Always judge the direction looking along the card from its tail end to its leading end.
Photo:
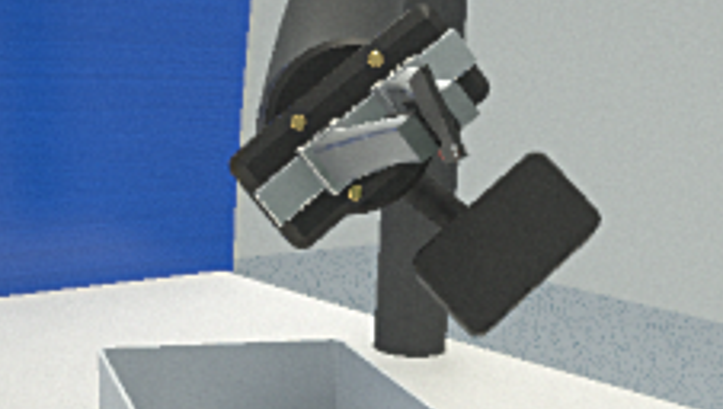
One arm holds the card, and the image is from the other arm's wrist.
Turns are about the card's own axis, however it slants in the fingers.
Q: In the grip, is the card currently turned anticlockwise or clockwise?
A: Anticlockwise
